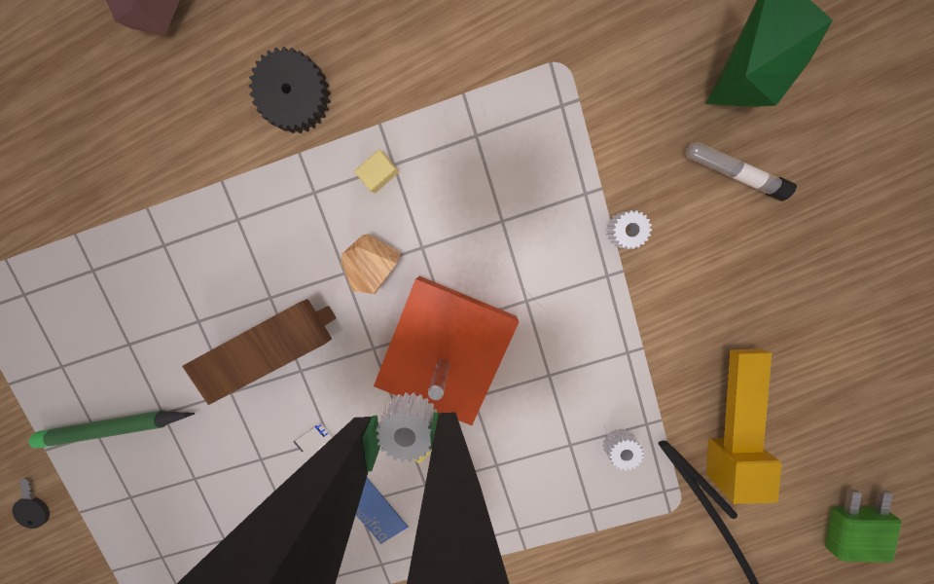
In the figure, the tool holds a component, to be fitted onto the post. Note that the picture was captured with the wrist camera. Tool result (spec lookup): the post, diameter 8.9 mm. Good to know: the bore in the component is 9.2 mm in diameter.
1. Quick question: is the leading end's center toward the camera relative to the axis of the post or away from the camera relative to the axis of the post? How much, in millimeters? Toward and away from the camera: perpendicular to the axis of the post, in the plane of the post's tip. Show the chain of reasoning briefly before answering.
Leading end at (411, 416), post at (435, 393)
Gap along the axis ≈ 39.8 mm
Pushed straight on, it lands at (424, 380)
Its miss has a component of 9.1 px toward the camera
Scale that way ≈ 1.66 px/mm
Offset = 9.1 / 1.66 = 5.5 mm
Answer: 5.5 mm toward
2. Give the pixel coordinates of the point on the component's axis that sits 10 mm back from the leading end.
(406, 430)
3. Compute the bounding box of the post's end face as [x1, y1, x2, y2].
[429, 388, 441, 399]
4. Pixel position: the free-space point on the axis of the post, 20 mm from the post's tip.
(430, 411)
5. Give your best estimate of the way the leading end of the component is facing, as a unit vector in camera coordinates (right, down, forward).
[0.03, -0.25, 0.97]
